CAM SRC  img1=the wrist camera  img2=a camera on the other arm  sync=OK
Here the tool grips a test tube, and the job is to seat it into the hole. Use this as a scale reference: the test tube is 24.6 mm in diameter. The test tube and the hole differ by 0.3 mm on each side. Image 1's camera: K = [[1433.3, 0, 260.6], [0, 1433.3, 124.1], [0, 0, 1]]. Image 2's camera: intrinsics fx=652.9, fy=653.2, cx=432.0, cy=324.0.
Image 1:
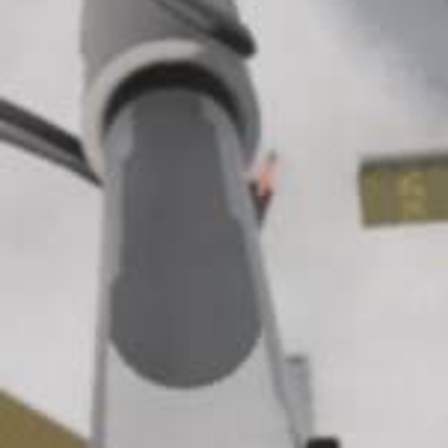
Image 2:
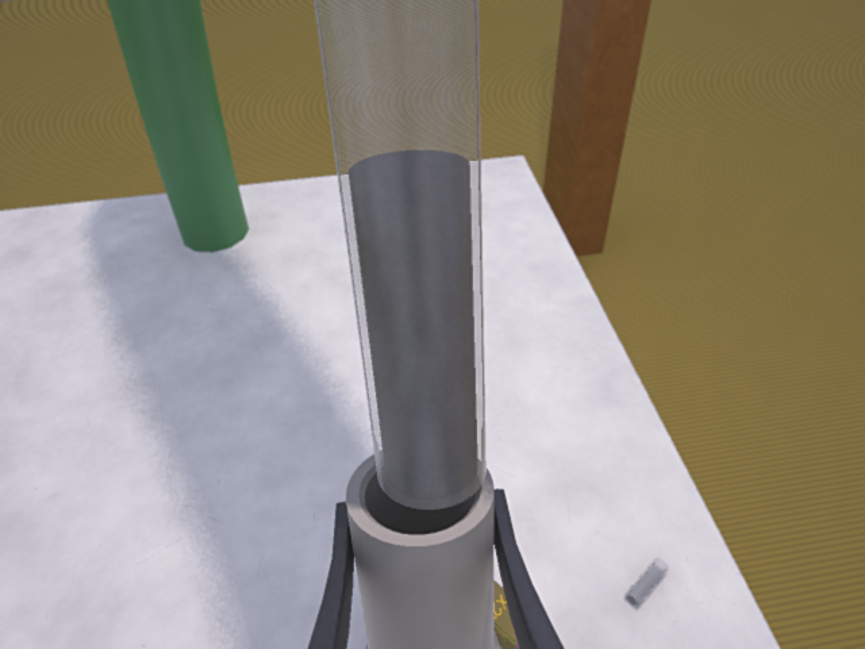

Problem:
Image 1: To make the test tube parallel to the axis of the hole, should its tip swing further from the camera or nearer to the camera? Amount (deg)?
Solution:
Nearer, 1.3 degrees

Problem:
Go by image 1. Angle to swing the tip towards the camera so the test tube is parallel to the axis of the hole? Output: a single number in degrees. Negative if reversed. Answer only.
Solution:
1.3

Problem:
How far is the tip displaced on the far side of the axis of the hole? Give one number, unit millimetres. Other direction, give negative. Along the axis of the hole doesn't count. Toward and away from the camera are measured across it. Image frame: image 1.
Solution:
3.5

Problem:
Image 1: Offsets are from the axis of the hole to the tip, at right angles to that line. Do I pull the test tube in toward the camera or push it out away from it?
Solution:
Pull it in toward the camera, 3.5 mm.

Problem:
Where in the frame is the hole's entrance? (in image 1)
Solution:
(171, 127)

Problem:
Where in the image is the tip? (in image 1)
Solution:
(172, 150)

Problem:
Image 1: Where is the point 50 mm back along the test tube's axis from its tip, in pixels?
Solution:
(181, 262)

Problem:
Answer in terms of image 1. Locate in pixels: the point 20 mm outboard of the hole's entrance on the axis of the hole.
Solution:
(176, 166)

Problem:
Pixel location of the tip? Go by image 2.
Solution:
(431, 471)

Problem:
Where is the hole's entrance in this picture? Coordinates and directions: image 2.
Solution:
(419, 488)

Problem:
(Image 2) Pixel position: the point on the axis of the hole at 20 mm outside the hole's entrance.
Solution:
(414, 417)

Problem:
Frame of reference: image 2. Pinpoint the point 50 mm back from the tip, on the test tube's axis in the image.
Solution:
(417, 272)

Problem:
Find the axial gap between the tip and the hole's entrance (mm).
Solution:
2.8 mm

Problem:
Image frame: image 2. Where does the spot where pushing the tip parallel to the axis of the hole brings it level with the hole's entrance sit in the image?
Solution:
(432, 481)

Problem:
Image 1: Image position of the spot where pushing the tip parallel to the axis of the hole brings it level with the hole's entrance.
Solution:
(171, 145)

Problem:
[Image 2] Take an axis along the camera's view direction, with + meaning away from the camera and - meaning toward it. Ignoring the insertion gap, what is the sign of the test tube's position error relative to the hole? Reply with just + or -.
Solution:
+

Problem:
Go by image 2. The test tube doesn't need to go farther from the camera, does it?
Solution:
No, it doesn't.
